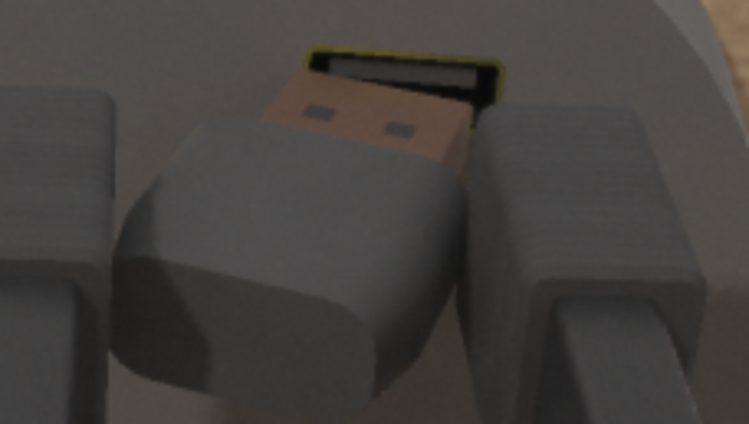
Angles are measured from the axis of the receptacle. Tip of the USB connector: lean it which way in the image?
Left
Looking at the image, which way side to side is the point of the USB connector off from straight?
Right
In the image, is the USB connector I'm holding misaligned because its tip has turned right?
Yes
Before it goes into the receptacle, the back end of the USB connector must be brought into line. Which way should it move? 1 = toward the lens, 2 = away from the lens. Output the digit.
2
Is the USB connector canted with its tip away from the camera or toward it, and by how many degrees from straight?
Tip away from the camera, 2°
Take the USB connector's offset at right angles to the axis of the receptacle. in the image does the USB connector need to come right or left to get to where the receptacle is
right
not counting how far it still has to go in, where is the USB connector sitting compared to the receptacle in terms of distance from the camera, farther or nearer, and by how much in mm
farther, 1.0 mm
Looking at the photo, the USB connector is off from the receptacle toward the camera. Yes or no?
No
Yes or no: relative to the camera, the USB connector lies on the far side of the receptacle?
Yes
